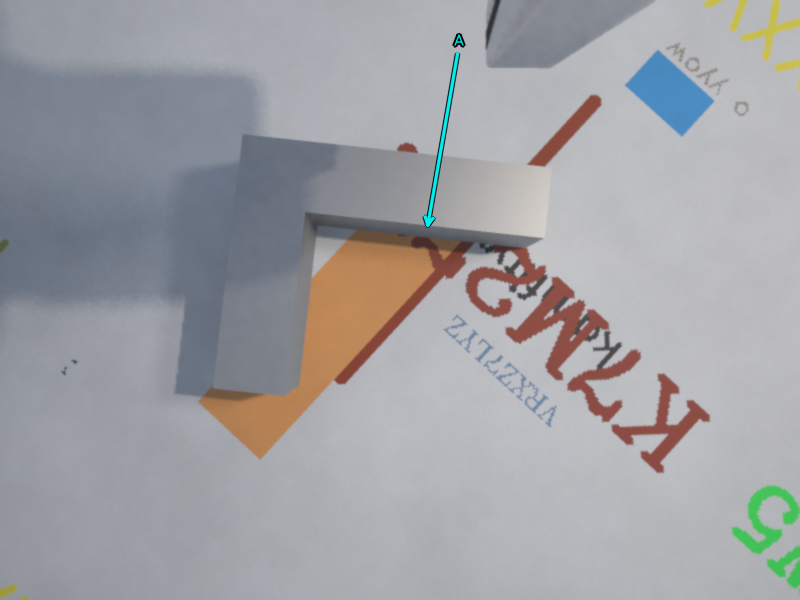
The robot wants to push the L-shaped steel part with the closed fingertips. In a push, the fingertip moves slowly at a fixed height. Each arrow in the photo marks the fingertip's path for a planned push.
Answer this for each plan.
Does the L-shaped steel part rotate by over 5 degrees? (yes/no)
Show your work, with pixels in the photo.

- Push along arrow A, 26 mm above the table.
Center of mass: (347, 234)
Path: (457, 53) to (427, 225)
Looking along the push, its line passes 29 mm left of the center of mass.
Pushing on the left turns it clockwise.
Answer: yes
